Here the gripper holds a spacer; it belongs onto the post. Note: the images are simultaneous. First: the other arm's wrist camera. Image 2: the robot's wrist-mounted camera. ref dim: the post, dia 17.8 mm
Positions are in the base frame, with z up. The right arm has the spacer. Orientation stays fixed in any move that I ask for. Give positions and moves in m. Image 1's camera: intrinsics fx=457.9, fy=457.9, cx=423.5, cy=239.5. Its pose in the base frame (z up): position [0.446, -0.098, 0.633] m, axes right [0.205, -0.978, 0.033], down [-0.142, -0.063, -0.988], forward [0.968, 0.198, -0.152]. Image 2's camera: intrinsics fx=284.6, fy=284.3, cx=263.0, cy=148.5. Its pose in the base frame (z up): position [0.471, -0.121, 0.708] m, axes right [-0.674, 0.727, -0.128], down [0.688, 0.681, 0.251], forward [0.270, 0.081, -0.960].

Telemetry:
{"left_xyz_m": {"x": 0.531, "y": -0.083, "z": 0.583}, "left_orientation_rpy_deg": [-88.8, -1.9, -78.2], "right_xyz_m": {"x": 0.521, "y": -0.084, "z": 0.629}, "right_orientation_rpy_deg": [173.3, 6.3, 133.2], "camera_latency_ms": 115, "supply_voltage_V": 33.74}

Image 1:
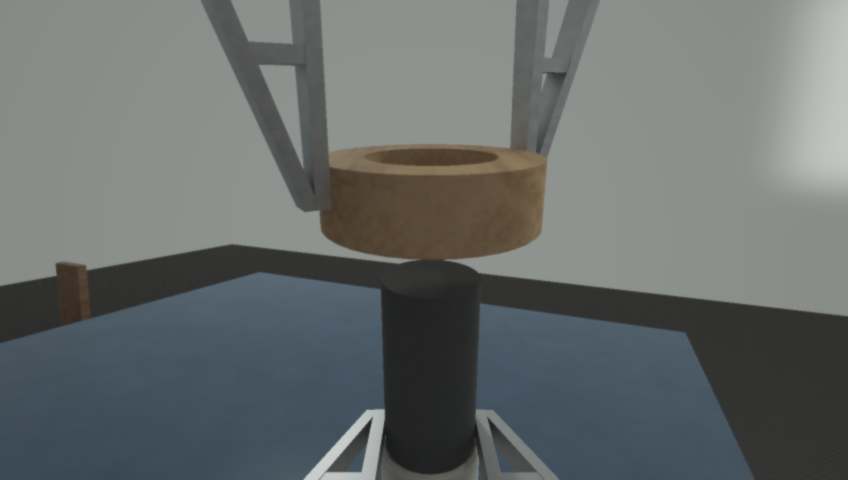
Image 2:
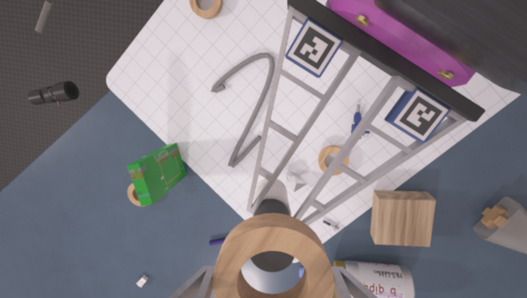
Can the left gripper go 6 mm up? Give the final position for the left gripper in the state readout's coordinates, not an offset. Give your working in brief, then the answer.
Now at {"x": 0.531, "y": -0.083, "z": 0.583}
Move by {"x": 0.000, "y": 0.000, "z": 0.006}
x: 0.531 + 0.000 = 0.531
y: -0.083 + 0.000 = -0.083
z: 0.583 + 0.006 = 0.589
=> {"x": 0.531, "y": -0.083, "z": 0.589}

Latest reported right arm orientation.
[173.3, 6.3, 133.2]
